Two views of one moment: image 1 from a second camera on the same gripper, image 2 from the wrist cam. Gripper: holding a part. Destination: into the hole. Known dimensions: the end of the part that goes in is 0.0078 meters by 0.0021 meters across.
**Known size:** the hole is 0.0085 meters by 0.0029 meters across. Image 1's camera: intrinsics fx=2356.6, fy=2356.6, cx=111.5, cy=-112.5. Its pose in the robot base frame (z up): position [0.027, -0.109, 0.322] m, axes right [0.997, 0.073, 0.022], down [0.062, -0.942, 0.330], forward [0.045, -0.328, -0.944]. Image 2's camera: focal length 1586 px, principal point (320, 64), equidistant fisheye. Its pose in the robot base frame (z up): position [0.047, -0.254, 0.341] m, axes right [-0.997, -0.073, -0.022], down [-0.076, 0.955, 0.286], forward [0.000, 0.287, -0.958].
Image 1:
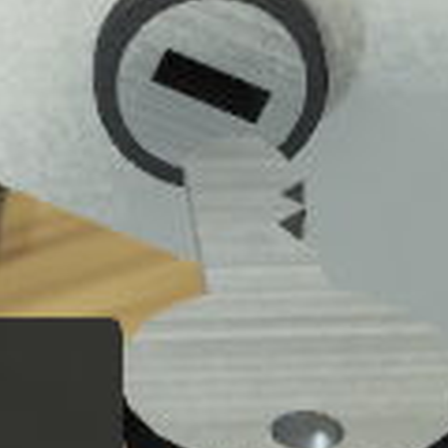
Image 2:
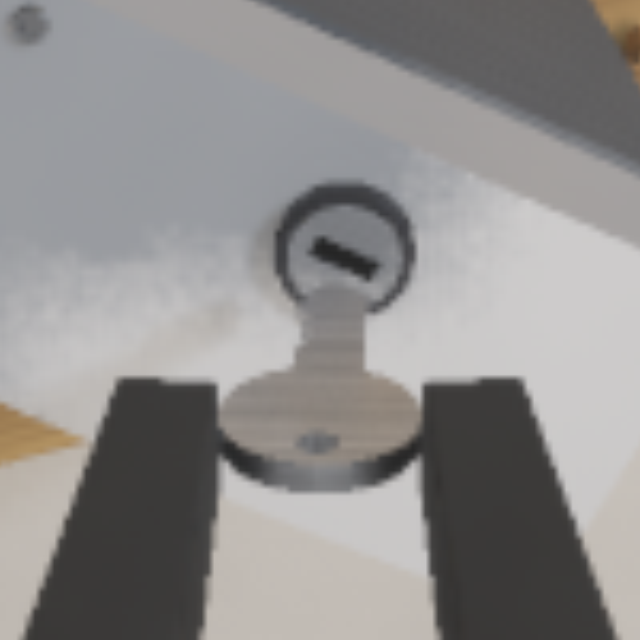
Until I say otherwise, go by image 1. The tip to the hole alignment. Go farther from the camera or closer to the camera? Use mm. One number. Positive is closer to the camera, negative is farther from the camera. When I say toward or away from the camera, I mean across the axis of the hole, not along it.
+0.4
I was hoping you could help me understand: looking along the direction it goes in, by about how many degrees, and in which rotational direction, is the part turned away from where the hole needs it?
25° counterclockwise
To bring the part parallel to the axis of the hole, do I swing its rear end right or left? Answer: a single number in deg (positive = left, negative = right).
+1
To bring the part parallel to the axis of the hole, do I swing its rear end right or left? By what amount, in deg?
1° left
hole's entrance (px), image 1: (211, 86)
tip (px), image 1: (237, 149)
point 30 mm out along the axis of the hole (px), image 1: (242, 289)
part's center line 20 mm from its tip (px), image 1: (270, 295)
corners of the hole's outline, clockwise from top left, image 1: (167, 47), (272, 92), (255, 124), (150, 80)
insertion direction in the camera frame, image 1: [-0.02, -0.33, 0.94]
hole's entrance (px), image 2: (344, 258)
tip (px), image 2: (333, 292)
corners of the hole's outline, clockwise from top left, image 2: (317, 234), (381, 262), (371, 282), (307, 254)
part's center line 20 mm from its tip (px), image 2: (325, 372)
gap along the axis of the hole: 10.1 mm
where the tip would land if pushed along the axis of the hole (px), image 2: (334, 257)
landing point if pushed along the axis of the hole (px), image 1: (227, 88)
